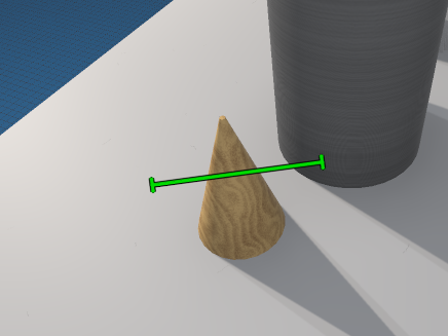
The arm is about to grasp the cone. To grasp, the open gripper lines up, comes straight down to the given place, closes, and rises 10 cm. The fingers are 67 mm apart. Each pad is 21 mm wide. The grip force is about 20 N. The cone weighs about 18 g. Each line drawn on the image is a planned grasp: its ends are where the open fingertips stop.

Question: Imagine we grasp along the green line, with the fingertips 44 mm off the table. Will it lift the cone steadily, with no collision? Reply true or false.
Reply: true
